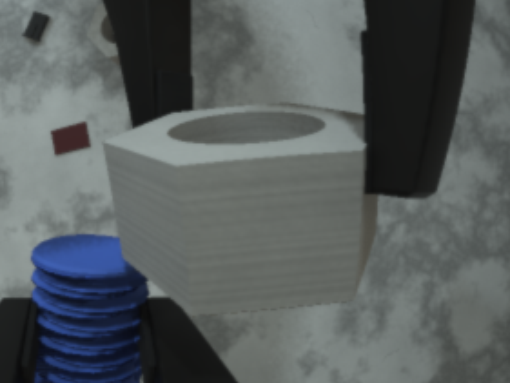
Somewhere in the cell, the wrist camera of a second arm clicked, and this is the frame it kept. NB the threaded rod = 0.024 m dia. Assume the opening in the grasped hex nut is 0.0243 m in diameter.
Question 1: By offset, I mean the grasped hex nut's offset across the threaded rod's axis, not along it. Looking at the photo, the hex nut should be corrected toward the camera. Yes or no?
No
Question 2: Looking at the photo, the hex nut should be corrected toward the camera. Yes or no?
No
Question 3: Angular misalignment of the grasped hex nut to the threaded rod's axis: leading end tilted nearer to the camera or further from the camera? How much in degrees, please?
9° further
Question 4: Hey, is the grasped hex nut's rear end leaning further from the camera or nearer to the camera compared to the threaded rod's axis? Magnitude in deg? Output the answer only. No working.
9° nearer
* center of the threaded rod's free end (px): (91, 249)
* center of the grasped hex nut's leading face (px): (253, 247)
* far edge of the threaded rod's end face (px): (100, 234)
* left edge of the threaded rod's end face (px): (37, 245)
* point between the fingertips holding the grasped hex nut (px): (259, 181)
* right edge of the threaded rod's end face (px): (147, 254)
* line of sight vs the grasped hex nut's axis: 64°
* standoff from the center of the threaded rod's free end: 6.2 mm
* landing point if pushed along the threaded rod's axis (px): (248, 281)
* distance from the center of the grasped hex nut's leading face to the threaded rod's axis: 30.5 mm
